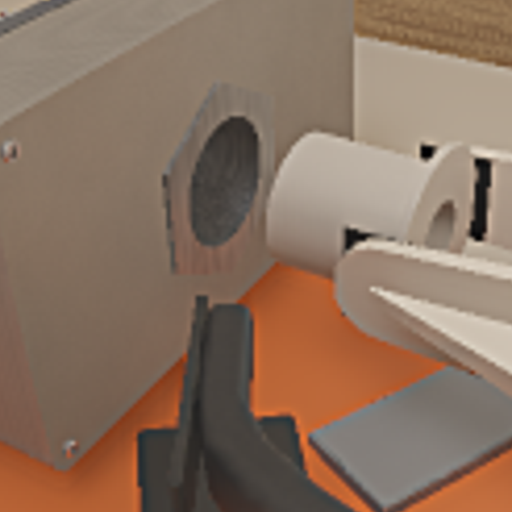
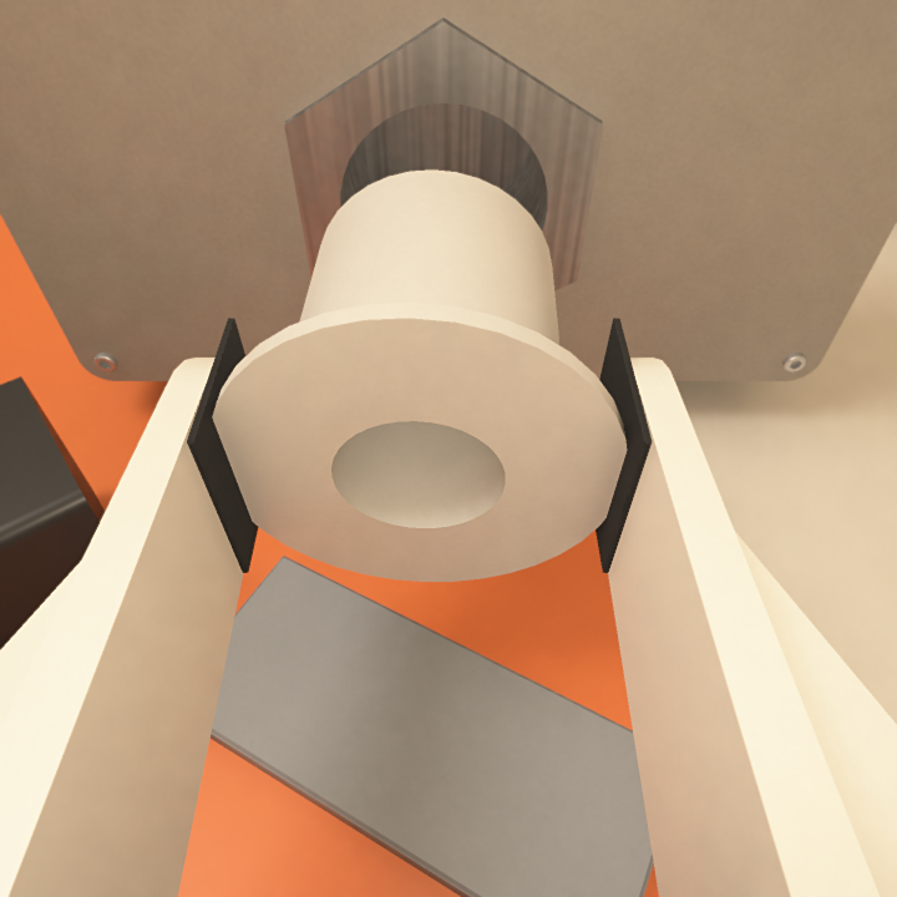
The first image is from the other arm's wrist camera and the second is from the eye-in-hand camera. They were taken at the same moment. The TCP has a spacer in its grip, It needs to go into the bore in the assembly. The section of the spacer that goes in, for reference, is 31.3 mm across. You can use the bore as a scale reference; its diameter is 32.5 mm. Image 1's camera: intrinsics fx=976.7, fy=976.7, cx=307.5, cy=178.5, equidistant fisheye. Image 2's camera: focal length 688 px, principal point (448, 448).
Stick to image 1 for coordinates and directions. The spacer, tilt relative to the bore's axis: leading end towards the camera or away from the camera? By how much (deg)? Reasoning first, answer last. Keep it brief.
If it were straight, the spacer would be seen about 65° from end-on
It's seen about 64° from end-on
Its back end leans 65 - 64 = 1° towards the camera, so its leading end points away from the camera
Answer: Away, 1 degree

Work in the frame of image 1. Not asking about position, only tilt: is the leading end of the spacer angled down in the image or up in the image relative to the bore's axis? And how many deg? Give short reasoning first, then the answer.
Leading end at (302, 198)
30 mm back along its center line: (421, 235)
If it were straight, that would be at (424, 230)
The difference has a component of 5.2 px down in the image
At about 4.62 px/mm, that's 5.2 / 4.62 = 1.1 mm
Its back end leans asin(1.1 / 30) = 2° that way, so its leading end points up in the image
Answer: Up, 2 degrees

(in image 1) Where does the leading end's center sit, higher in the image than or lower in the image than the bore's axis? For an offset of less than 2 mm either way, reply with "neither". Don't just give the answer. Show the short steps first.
Leading end at (302, 198), bore at (226, 182)
Gap along the axis ≈ 21.3 mm
Pushed straight in, it lands at (223, 177)
Its miss has a component of 3.4 px up in the image
Scale that way ≈ 4.19 px/mm
Offset = 3.4 / 4.19 = 0.8 mm
Answer: neither

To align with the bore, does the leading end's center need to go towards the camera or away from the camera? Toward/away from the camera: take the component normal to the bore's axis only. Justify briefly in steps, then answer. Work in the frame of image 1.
Image 1: leading end at (302, 198), bore at (226, 182)
Image 2: leading end at (435, 280), bore at (444, 210)
Let g be the gap along the axis, d the offset away from image 1's camera, and s the offset downward in image 1
s ≈ -0.8 mm
In image 1 it looks 17.6 mm out along the axis: 0.87 g + 0.49 d = 17.6
In image 2 it looks -1.1 mm across the axis (right is positive): 0.83 d - 0.55 s = -1.1
Solving: g = 21.3 mm, d = -1.9 mm
Answer: Away
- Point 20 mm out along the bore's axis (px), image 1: (300, 201)
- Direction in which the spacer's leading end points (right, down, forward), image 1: [-0.86, -0.26, 0.44]
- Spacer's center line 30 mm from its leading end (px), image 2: (420, 450)
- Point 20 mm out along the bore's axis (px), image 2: (443, 285)
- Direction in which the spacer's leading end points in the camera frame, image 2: [0.04, -0.76, 0.65]
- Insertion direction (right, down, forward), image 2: [0.00, -0.75, 0.66]
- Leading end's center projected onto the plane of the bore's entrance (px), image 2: (436, 199)

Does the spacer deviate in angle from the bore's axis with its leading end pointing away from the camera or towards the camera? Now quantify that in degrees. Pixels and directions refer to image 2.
Towards, 1 degree

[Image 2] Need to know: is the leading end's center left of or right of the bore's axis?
Left

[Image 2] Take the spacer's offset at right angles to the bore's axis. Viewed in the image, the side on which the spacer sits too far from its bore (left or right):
Left
